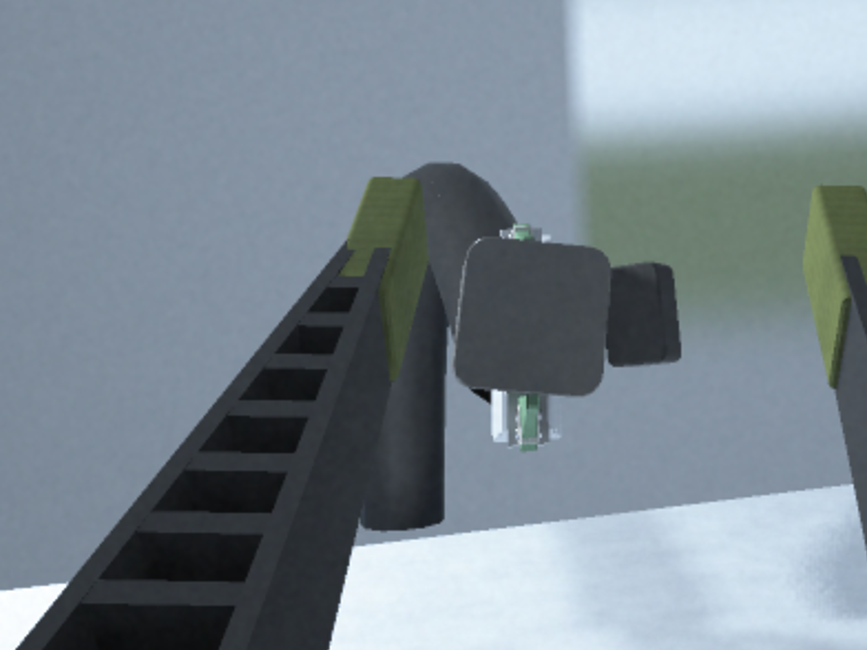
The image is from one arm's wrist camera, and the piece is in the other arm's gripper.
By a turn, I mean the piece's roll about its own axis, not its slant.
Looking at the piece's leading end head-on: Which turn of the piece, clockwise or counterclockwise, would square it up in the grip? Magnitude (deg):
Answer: Counterclockwise, 8 deg

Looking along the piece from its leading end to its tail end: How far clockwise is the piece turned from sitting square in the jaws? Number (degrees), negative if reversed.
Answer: 8

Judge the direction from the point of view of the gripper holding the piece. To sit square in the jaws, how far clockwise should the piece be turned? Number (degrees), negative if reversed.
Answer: 8
